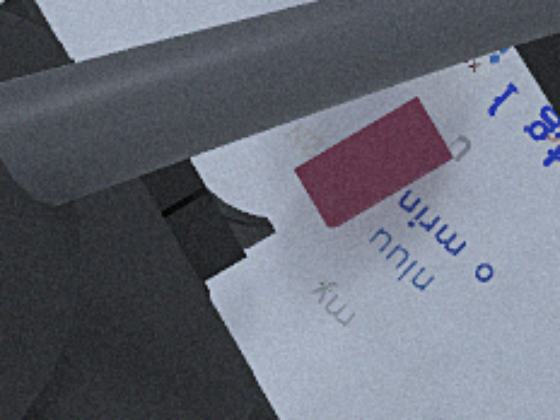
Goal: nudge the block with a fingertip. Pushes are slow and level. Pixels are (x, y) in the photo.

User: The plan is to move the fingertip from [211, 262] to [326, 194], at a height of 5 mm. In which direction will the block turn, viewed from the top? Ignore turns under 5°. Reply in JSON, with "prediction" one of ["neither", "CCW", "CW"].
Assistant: {"prediction": "neither"}
